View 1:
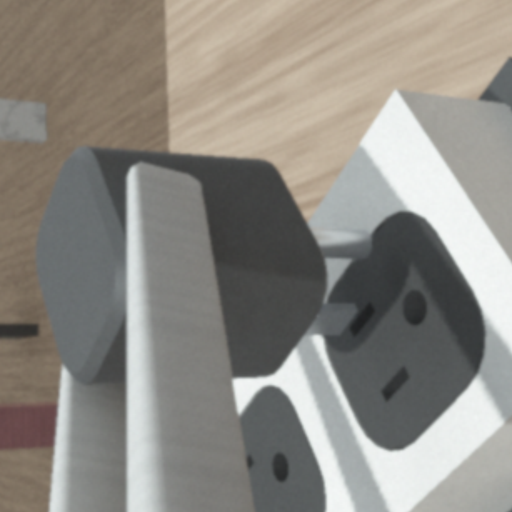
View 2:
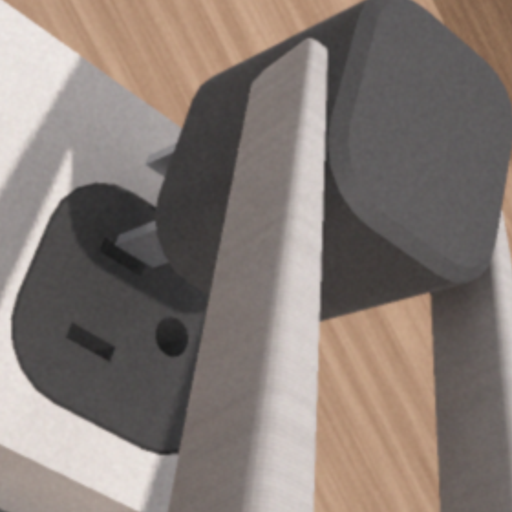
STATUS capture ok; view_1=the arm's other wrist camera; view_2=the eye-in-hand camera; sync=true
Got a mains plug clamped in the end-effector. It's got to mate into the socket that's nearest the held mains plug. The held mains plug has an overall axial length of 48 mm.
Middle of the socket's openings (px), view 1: (394, 331)
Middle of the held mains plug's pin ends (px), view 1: (347, 269)
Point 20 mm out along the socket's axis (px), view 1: (286, 331)
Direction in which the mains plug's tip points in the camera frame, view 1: [0.91, 0.02, 0.42]
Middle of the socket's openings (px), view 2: (138, 316)
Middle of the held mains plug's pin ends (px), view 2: (178, 229)
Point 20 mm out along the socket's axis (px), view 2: (234, 285)
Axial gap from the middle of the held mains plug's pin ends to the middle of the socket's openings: 2.7 mm
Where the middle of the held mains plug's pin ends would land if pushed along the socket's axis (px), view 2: (166, 234)
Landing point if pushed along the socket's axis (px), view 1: (361, 269)
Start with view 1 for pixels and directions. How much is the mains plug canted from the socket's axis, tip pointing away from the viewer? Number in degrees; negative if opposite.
0
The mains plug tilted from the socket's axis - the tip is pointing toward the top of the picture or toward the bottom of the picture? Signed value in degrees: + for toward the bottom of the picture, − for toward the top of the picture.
-1
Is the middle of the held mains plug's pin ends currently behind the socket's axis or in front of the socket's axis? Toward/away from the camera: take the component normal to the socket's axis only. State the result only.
Behind
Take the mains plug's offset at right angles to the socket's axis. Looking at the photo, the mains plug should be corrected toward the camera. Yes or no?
Yes
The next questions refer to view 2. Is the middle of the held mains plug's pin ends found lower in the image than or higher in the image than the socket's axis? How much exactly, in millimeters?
9.1 mm higher
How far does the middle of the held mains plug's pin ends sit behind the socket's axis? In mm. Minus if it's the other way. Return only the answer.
9.1
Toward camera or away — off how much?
9.1 mm away from the camera.
